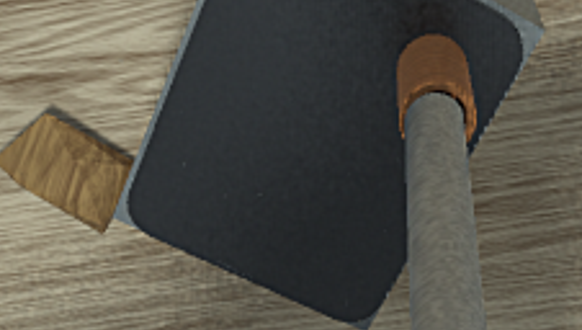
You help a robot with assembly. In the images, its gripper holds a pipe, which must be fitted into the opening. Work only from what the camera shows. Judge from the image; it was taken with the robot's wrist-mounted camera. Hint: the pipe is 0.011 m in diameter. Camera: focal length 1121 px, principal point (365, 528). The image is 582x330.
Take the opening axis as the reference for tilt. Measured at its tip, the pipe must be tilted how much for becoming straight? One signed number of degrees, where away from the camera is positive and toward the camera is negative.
+4°
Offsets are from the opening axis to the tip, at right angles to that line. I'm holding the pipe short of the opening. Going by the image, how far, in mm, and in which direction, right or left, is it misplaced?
0.7 mm, left
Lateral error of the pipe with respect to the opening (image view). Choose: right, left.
Left
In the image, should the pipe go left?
No
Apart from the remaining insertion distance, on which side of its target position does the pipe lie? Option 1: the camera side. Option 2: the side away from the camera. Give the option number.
1
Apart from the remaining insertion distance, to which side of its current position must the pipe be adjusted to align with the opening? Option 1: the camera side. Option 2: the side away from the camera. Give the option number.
2
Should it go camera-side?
No.
